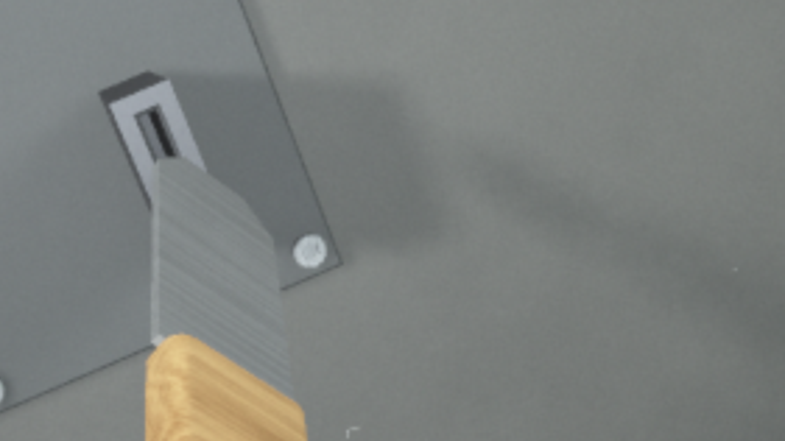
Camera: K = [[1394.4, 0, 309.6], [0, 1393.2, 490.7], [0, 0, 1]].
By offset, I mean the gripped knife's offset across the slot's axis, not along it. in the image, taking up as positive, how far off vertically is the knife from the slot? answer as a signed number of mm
+1 mm

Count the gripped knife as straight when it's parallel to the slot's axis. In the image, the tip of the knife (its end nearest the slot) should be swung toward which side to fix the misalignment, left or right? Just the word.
left

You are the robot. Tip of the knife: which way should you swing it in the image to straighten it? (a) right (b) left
b

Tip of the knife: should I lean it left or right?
Left.

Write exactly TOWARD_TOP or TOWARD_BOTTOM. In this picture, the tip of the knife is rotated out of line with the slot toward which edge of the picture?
TOWARD_TOP

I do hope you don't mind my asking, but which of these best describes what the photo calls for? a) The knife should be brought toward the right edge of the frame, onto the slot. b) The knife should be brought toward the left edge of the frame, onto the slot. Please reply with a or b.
b

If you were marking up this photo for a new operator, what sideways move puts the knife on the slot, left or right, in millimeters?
Left, 5 mm

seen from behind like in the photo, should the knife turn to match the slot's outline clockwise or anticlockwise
clockwise

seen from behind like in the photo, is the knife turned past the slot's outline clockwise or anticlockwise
anticlockwise
